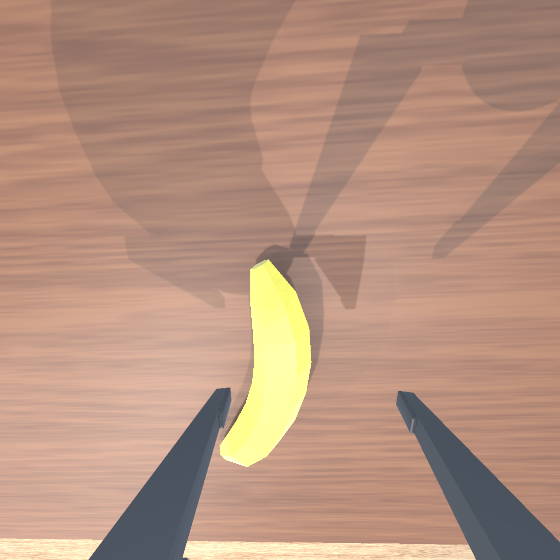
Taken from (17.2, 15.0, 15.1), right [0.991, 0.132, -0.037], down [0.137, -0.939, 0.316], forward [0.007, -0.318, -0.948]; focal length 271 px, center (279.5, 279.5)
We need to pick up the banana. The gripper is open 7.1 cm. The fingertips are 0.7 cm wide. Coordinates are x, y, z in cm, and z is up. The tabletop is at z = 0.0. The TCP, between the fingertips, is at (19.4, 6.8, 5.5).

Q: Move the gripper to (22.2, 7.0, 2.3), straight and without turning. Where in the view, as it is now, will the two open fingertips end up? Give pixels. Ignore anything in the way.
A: (293, 355) and (425, 357)

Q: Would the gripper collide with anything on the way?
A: Yes

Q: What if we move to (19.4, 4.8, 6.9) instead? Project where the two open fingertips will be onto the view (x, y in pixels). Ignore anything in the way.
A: (220, 456) and (394, 461)

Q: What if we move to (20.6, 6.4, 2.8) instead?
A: (262, 366) and (397, 368)

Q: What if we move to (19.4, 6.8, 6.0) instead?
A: (229, 400) and (400, 404)

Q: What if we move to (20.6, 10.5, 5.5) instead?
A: (269, 321) and (454, 323)

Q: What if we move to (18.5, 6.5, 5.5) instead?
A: (209, 396) and (372, 400)
